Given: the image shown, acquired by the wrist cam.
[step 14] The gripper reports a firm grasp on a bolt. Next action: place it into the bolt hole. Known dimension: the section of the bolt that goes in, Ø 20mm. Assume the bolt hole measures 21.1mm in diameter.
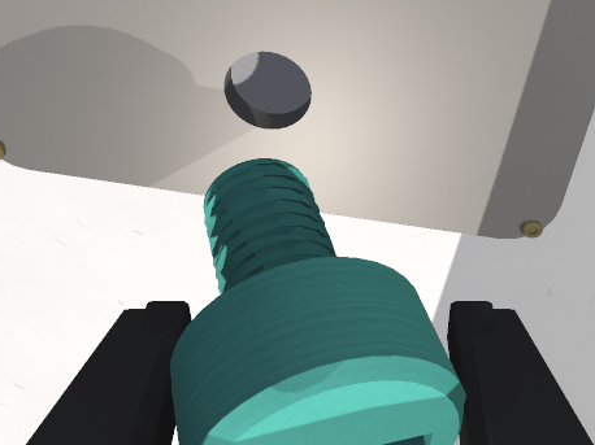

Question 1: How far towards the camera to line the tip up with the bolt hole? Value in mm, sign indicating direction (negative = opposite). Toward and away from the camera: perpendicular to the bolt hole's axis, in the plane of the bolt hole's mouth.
-6
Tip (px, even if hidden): (256, 198)
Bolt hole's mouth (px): (267, 91)
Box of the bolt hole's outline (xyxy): [224, 51, 311, 129]
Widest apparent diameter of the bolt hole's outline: 89 px
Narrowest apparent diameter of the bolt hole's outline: 75 px
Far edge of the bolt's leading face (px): (243, 234)
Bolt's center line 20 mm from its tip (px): (280, 278)
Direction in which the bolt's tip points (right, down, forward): [-0.30, -0.58, 0.76]
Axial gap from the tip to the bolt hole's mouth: 47 mm
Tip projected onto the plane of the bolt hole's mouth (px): (294, 79)
